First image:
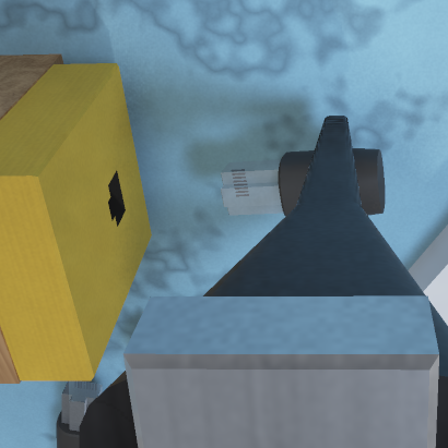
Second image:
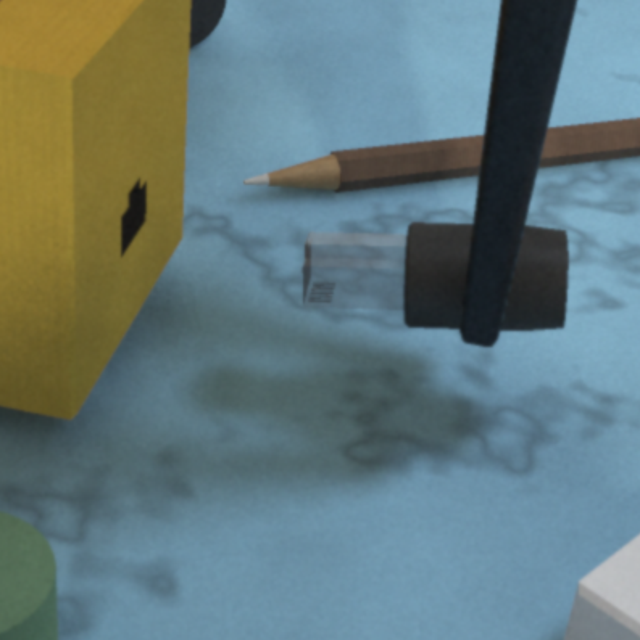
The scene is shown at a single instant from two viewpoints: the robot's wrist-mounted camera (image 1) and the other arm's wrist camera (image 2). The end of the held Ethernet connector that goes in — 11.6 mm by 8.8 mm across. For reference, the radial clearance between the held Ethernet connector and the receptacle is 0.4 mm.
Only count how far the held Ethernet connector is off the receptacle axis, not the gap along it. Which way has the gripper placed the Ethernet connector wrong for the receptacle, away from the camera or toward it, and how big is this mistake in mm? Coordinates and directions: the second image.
Away from the camera, 2.1 mm.

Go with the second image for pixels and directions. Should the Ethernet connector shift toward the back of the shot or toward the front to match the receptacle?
Toward the front

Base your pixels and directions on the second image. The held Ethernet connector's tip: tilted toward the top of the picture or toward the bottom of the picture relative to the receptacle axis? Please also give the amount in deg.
9 degrees down

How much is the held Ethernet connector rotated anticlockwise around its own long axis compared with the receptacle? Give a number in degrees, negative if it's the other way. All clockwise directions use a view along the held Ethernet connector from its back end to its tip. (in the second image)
-9

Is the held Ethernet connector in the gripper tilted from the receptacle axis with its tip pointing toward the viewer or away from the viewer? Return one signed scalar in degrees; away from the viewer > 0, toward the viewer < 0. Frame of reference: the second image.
-2

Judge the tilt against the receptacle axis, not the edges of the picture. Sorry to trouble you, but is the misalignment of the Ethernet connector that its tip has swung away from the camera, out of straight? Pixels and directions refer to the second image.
No
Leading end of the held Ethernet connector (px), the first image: [228, 188]
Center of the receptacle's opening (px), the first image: [117, 198]
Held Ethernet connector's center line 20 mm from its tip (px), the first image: [306, 184]
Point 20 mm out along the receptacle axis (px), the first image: [197, 197]
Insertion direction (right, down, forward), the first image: [-1.00, 0.01, 0.05]
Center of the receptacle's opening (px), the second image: [133, 218]
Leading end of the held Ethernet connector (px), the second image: [307, 271]
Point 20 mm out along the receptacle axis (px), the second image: [261, 242]
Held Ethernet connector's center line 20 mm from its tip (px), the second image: [439, 275]
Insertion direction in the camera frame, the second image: [-0.98, -0.19, 0.12]
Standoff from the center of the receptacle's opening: 27.2 mm
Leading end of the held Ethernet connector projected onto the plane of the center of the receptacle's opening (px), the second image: [133, 239]
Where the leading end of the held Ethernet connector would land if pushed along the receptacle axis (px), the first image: [121, 189]

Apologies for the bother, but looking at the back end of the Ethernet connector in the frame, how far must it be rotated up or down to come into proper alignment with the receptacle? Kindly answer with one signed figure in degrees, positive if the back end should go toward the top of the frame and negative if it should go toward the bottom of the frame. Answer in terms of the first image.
-2°
